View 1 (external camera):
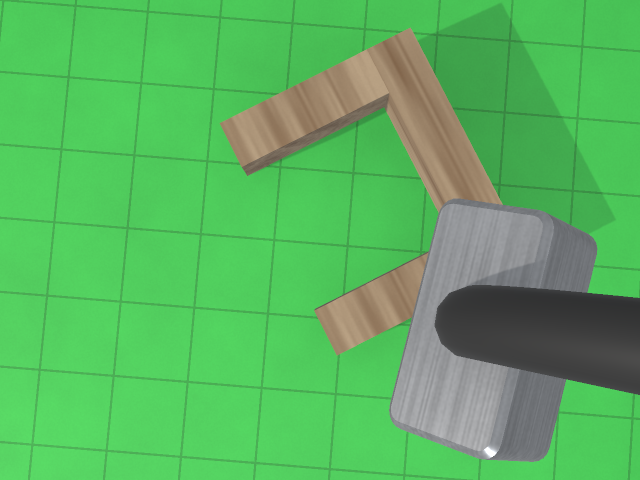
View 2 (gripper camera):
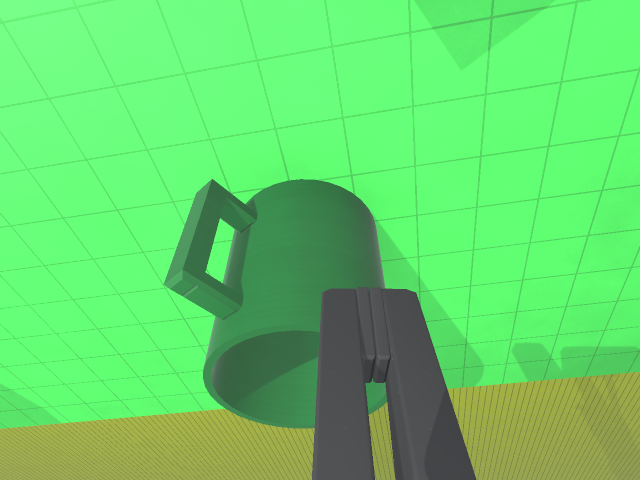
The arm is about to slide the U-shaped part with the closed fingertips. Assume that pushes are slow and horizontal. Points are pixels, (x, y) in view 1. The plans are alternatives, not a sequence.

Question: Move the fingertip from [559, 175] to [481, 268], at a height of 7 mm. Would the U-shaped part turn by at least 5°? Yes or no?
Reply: Yes

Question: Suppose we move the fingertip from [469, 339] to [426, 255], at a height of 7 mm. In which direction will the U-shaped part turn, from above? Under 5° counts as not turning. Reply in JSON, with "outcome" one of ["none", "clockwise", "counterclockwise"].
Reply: {"outcome": "none"}

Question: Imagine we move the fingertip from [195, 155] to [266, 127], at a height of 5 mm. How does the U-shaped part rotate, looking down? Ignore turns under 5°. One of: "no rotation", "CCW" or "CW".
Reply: CW

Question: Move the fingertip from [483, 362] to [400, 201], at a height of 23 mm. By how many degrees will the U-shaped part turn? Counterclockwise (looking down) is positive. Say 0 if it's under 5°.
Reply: 0
